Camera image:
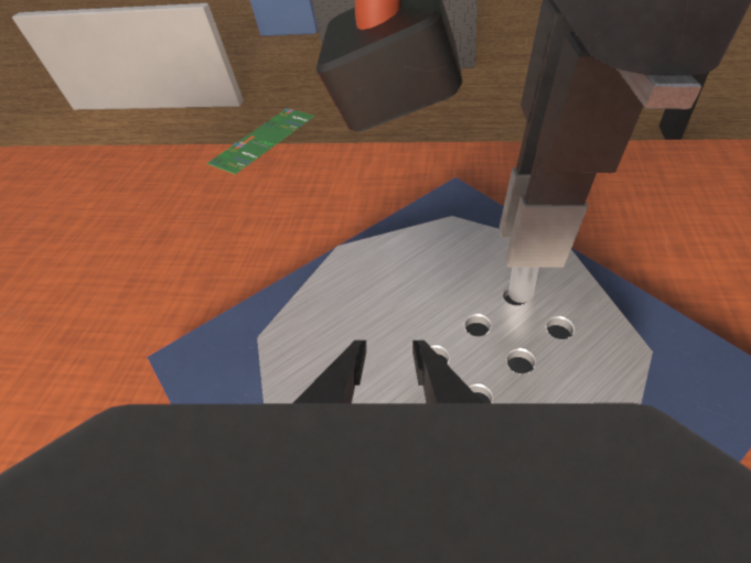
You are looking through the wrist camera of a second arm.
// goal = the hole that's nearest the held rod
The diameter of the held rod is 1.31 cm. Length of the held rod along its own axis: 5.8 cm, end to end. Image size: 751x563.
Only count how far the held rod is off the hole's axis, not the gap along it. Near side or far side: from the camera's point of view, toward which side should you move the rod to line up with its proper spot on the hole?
Near side
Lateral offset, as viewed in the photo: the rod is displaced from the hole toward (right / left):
Right
